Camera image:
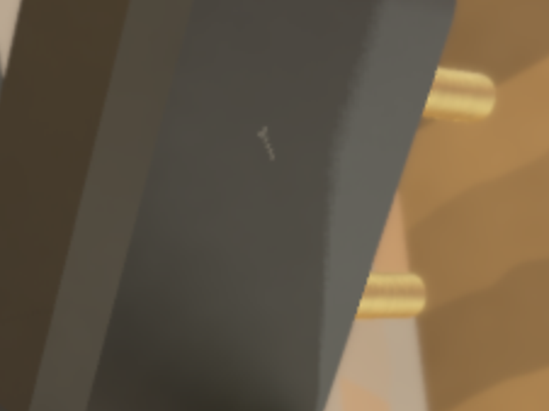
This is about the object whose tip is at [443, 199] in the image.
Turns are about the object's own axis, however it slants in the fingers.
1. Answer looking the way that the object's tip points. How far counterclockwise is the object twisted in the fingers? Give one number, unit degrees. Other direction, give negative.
-19
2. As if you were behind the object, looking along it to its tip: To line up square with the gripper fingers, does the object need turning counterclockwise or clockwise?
counterclockwise
